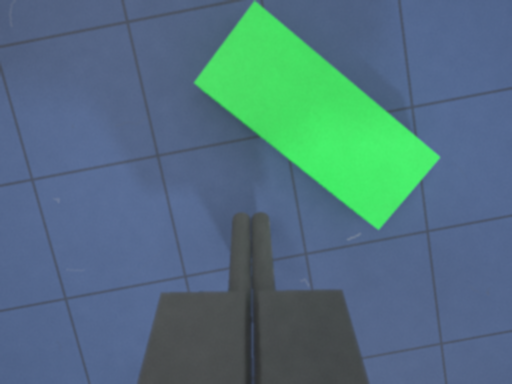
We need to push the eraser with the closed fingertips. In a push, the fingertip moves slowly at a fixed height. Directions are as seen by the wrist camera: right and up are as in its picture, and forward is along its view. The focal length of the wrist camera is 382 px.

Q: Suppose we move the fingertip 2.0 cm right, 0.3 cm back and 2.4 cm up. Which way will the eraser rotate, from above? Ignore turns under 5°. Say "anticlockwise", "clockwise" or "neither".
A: anticlockwise
